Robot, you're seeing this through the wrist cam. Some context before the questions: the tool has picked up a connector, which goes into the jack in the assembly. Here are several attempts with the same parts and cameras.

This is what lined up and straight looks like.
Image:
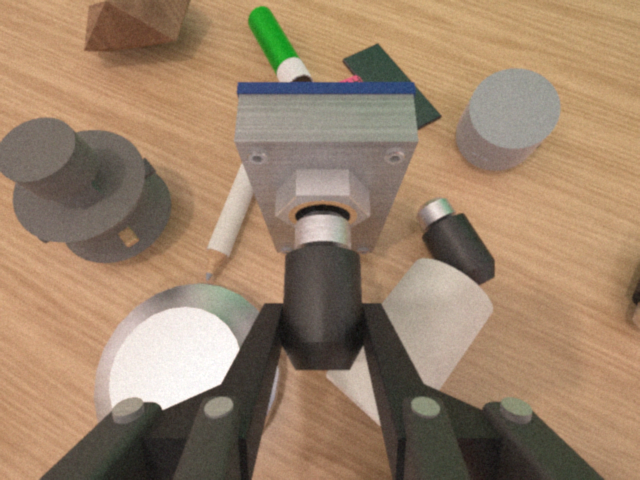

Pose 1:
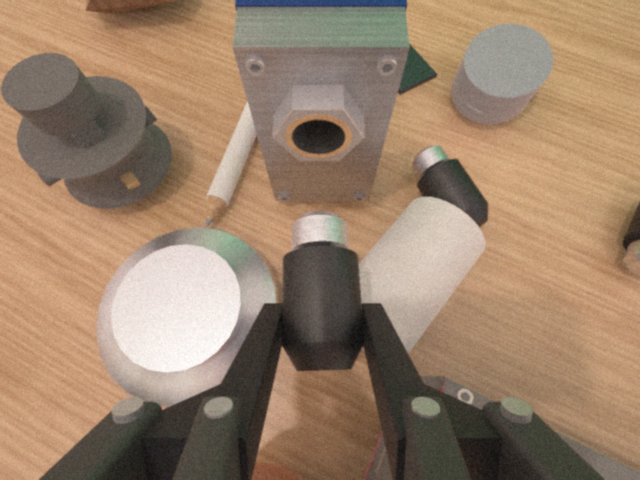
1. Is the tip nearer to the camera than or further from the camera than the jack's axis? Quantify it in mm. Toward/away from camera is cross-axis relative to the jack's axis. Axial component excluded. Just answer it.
further, 6 mm
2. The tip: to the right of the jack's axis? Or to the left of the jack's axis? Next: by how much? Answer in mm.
0 mm
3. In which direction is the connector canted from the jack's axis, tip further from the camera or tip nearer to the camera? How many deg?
0 deg
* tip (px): [319, 219]
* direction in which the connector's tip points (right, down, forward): [-0.03, -0.94, 0.34]

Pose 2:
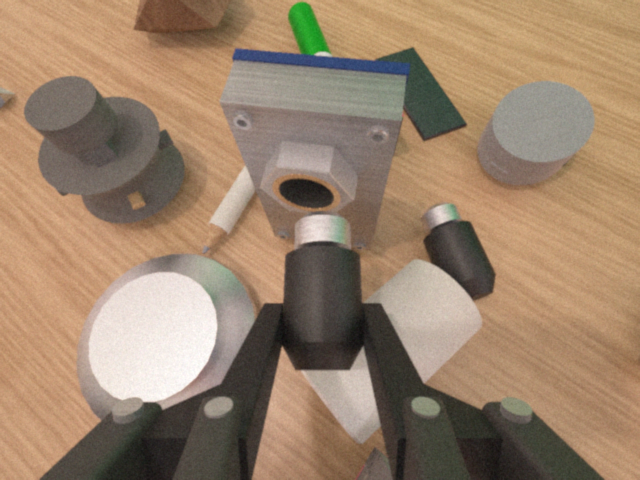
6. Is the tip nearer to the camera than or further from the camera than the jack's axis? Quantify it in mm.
further, 3 mm
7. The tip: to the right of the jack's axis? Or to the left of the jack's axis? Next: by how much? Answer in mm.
right, 7 mm
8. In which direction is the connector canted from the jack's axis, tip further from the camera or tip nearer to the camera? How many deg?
nearer, 1 deg
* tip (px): [322, 219]
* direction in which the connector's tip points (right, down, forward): [0.00, -0.94, 0.34]
